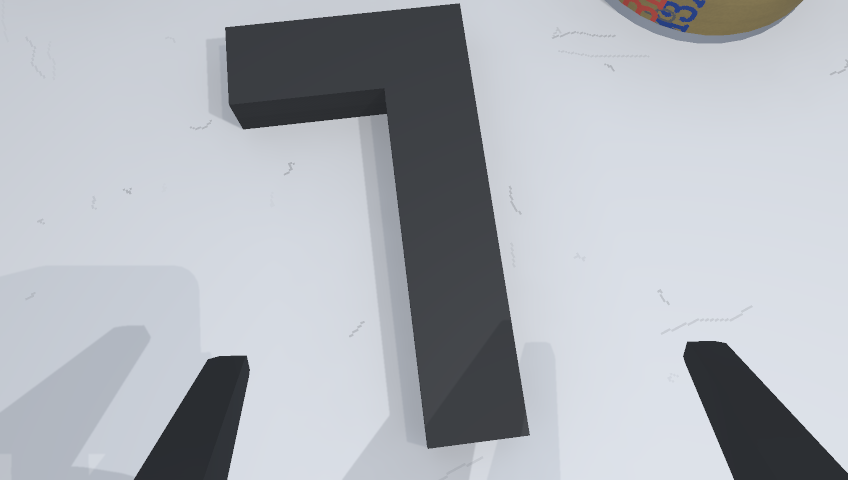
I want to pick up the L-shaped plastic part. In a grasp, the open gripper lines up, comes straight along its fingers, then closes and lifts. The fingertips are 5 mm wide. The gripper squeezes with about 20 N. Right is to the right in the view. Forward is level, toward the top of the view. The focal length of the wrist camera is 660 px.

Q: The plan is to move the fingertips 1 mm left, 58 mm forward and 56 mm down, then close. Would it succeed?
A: Yes.
